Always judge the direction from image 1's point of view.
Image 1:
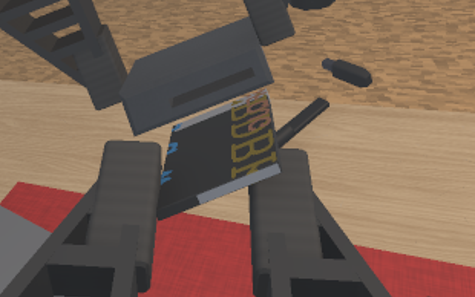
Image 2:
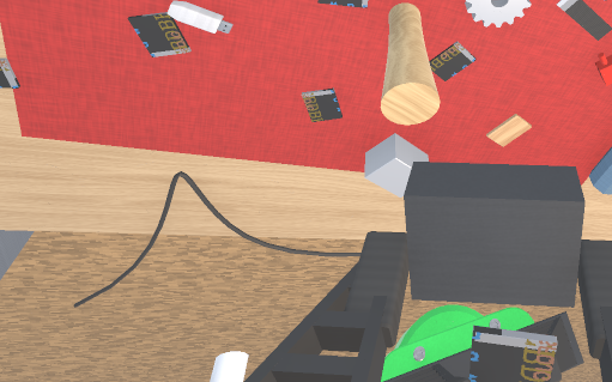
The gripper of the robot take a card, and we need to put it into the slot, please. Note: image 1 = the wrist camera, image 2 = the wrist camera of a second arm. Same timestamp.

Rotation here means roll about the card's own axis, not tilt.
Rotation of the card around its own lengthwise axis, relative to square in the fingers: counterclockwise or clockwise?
Counterclockwise
